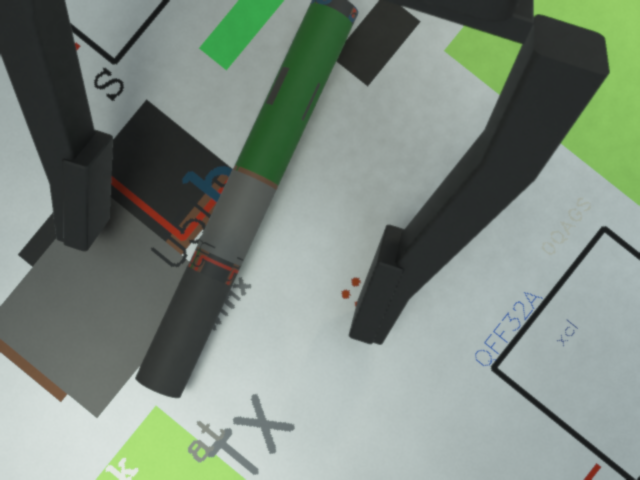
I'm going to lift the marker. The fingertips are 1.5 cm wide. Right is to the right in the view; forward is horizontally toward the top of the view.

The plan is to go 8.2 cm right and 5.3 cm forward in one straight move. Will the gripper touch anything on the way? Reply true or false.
true
